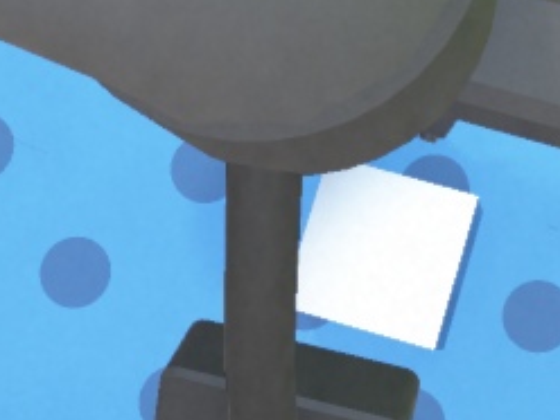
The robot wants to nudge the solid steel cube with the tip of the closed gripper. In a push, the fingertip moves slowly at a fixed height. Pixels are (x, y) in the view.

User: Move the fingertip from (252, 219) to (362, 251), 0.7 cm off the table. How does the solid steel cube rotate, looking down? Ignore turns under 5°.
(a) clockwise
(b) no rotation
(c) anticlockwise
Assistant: b
